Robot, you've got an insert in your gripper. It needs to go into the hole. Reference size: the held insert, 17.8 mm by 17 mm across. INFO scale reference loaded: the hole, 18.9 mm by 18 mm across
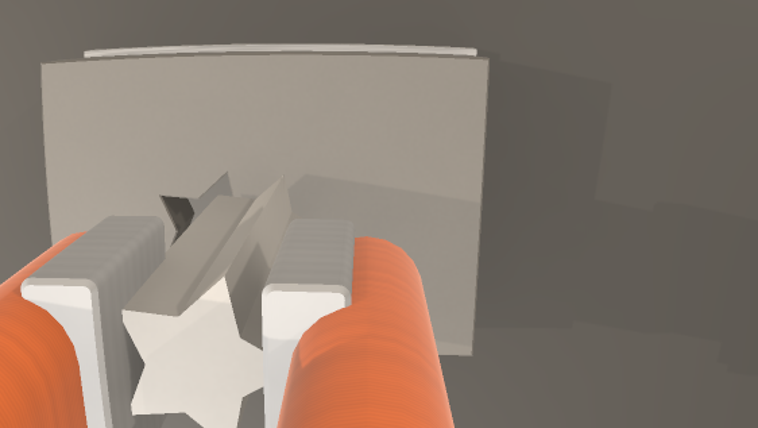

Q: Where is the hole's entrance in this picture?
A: (210, 230)
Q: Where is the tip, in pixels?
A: (265, 229)
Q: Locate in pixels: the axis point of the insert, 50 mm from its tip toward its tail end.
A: (203, 355)
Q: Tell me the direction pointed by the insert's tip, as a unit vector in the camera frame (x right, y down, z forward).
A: [-0.07, -0.34, 0.94]
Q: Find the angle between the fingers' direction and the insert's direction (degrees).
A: 0 degrees
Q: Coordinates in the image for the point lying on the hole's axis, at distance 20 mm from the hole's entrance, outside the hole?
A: (182, 266)
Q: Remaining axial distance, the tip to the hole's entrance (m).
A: 0.0031 m
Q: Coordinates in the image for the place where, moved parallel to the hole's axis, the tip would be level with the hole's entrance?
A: (268, 225)
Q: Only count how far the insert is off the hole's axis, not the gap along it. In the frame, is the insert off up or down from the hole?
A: up
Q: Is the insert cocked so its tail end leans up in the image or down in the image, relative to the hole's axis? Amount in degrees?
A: 0 degrees
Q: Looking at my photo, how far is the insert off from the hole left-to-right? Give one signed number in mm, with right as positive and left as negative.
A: +9.6 mm
